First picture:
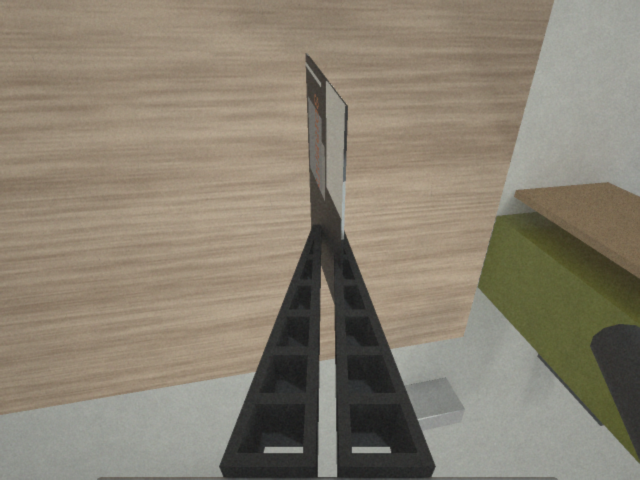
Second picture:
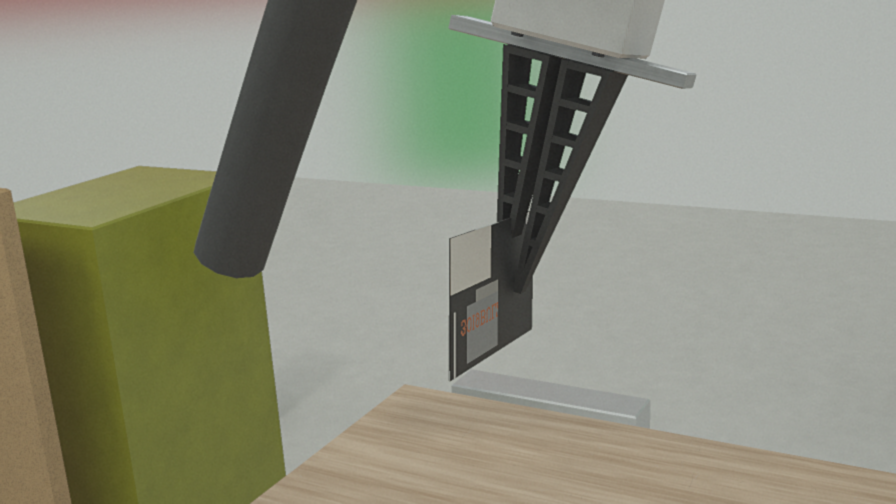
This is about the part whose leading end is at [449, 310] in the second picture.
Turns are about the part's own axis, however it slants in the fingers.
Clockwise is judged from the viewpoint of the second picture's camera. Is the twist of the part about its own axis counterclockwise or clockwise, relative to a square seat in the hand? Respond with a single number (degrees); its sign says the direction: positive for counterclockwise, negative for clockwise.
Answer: 13.6

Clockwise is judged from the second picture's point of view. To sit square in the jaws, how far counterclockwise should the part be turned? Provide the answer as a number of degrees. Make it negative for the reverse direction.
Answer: -13.6

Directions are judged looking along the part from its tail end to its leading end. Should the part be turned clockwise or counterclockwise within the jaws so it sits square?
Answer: counterclockwise

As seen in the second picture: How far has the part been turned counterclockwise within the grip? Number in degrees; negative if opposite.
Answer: 13.6
